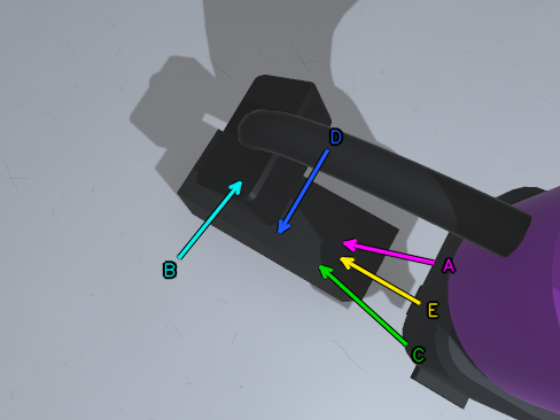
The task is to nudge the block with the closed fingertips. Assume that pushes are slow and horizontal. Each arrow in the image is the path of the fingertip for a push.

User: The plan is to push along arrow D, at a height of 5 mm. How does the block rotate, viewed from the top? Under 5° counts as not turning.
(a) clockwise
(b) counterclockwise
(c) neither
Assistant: c

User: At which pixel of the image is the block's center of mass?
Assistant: [284, 220]

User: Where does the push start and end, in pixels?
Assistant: From [327, 150] to [280, 231]
